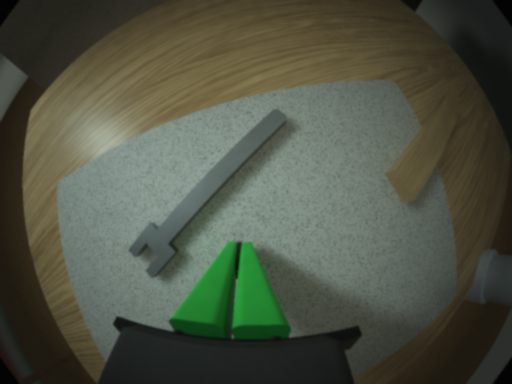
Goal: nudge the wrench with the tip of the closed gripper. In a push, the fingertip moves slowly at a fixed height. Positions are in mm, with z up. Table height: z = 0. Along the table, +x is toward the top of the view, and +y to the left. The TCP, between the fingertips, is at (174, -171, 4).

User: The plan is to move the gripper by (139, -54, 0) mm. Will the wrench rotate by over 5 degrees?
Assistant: No

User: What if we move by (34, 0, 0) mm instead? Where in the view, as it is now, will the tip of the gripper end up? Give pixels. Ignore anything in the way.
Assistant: (240, 201)
